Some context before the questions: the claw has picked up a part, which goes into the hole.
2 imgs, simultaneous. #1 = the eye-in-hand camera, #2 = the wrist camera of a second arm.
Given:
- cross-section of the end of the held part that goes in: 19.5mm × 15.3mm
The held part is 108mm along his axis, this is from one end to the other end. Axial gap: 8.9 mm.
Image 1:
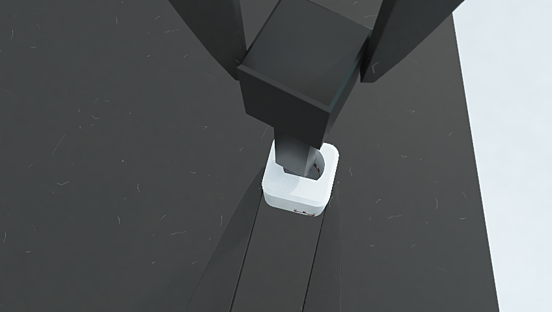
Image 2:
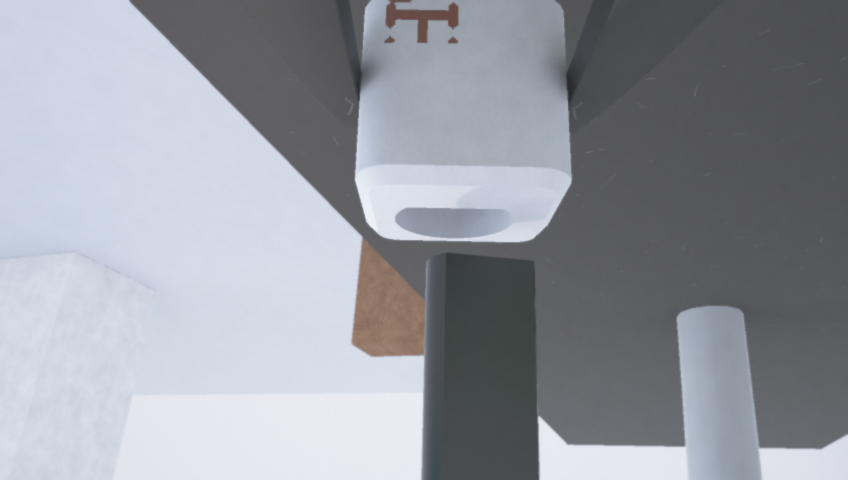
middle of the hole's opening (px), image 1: (303, 164)
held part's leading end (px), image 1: (294, 160)
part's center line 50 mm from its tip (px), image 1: (298, 125)
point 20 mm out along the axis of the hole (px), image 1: (305, 153)
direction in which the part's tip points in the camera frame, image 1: [0.01, 0.29, 0.96]
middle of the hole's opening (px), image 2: (453, 220)
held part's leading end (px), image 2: (480, 264)
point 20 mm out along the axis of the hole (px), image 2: (452, 326)
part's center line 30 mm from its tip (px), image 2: (480, 437)
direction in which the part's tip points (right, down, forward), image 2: [0.02, -0.96, 0.29]
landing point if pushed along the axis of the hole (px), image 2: (479, 217)
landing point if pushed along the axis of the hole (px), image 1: (294, 165)
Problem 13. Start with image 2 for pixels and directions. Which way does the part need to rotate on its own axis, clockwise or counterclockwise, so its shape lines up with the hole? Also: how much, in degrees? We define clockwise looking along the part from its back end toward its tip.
counterclockwise, 14 degrees
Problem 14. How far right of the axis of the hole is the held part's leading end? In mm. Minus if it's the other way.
4.9
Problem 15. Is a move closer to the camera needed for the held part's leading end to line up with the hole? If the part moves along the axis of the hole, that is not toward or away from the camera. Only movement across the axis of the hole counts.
no
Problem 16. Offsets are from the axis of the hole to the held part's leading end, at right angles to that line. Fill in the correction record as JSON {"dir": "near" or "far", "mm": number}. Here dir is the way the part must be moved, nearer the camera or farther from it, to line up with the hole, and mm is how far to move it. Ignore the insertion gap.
{"dir": "far", "mm": 1.7}
